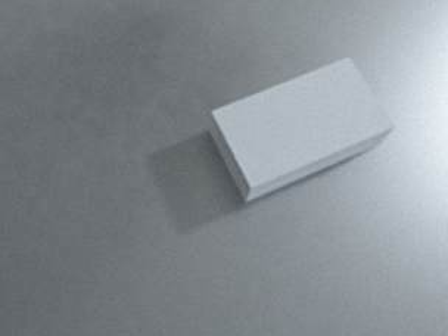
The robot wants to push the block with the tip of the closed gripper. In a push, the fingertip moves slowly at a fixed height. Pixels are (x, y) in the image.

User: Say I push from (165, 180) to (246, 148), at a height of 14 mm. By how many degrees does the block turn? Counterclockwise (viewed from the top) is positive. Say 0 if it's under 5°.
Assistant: 0
